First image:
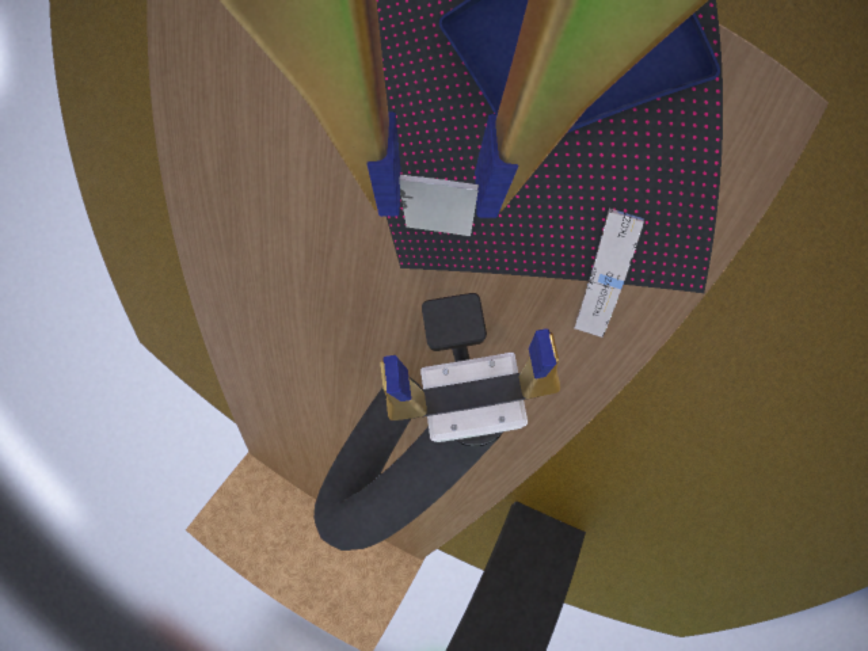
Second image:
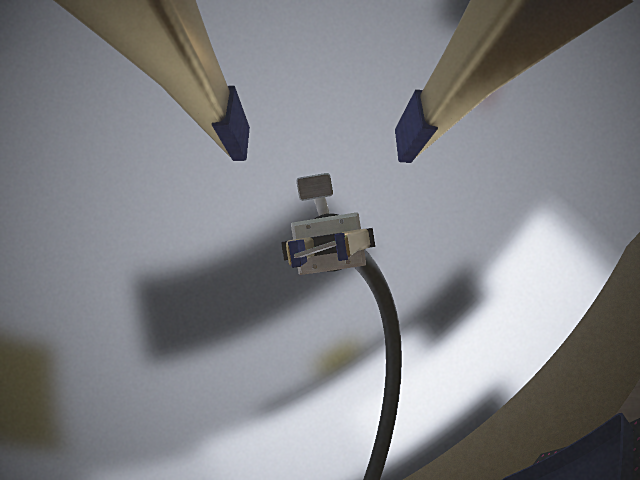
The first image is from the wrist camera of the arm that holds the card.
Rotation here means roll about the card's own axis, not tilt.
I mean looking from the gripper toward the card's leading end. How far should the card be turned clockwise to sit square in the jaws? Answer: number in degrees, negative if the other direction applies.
-9.8
